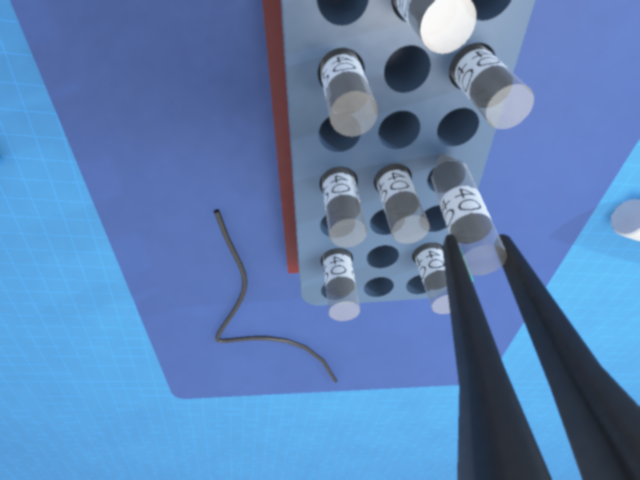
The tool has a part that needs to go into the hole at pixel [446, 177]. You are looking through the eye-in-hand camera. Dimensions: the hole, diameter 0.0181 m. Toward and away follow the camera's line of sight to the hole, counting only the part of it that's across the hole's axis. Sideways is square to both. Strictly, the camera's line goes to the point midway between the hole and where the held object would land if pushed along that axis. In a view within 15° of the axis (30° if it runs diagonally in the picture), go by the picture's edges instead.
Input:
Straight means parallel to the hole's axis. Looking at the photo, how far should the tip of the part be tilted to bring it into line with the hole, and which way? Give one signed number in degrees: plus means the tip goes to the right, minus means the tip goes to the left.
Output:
-4°
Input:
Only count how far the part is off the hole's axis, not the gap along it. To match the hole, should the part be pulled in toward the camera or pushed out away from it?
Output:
Pushed out
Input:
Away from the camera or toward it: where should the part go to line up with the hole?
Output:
Away from it
